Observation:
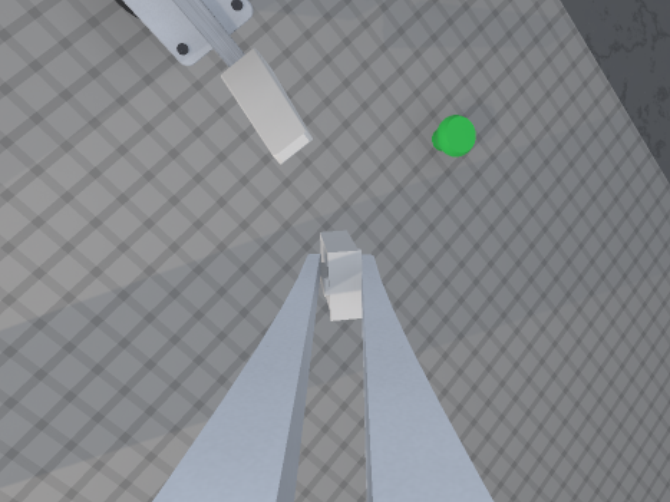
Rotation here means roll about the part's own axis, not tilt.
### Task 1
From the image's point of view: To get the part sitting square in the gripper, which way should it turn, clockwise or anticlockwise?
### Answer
Clockwise
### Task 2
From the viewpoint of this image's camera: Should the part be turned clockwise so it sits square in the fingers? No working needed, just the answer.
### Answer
Yes
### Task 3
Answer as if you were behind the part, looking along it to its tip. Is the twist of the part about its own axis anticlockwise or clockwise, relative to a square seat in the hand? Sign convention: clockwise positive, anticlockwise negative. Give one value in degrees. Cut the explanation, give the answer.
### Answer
-3
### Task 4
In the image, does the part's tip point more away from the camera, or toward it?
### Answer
Away
